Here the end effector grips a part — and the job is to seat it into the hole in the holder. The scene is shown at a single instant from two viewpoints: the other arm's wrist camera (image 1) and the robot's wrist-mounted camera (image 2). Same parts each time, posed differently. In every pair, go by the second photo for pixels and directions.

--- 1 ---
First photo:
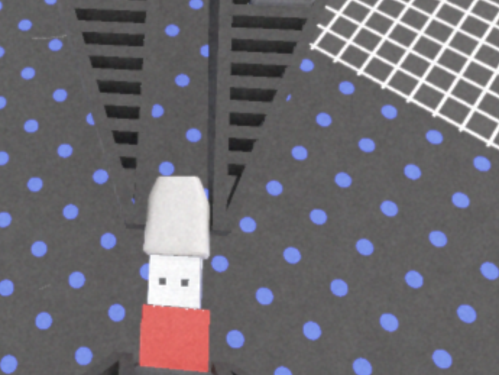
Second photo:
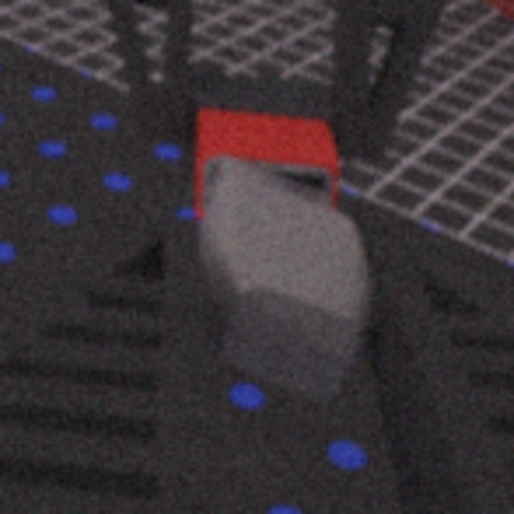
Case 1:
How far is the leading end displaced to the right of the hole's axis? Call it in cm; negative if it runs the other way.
0.01
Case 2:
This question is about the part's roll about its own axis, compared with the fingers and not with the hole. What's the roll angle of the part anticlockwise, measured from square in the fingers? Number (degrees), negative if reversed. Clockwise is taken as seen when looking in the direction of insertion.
-15
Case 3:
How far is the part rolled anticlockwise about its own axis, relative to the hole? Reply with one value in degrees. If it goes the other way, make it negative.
-15
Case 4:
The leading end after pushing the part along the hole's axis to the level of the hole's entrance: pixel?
(267, 191)

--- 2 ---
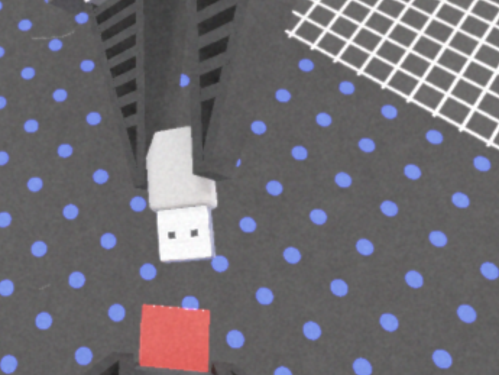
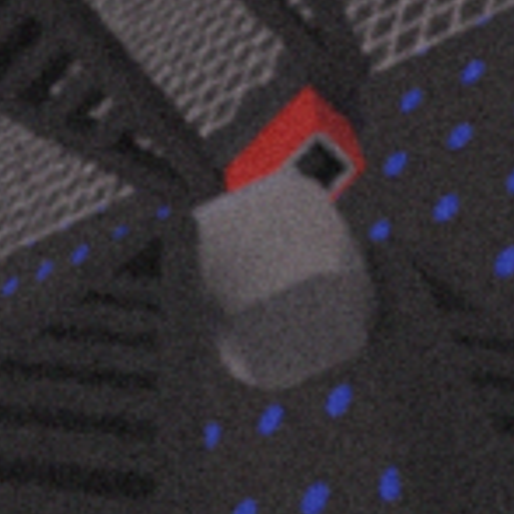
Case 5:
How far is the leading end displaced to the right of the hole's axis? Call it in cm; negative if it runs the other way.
-0.53
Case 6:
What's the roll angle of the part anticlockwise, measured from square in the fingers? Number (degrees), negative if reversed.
29
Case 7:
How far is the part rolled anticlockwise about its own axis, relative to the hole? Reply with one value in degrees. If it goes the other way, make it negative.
-23
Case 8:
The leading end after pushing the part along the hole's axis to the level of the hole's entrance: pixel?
(247, 166)

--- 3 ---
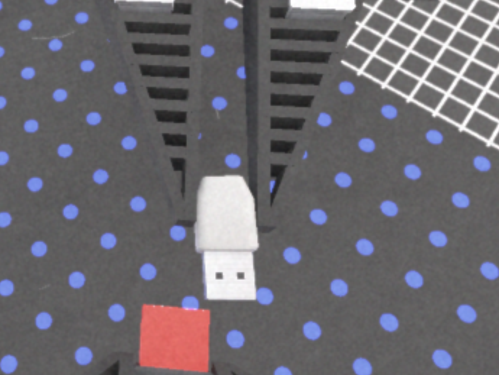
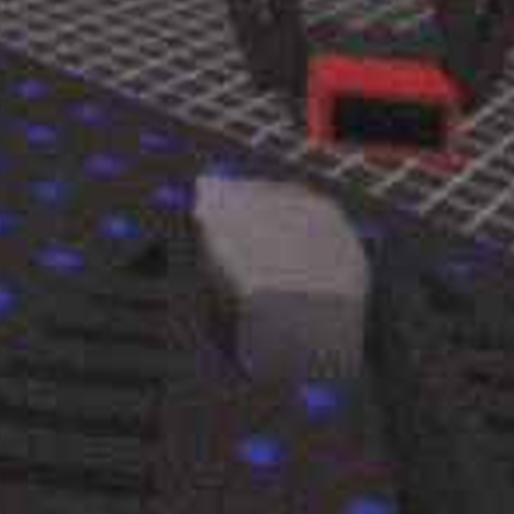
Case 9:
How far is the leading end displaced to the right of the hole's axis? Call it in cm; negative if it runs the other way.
-1.66
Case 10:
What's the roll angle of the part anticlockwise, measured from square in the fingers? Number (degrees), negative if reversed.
0
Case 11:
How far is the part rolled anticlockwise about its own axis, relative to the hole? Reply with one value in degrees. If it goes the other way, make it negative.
0
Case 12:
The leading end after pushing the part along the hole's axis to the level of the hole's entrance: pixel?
(249, 188)
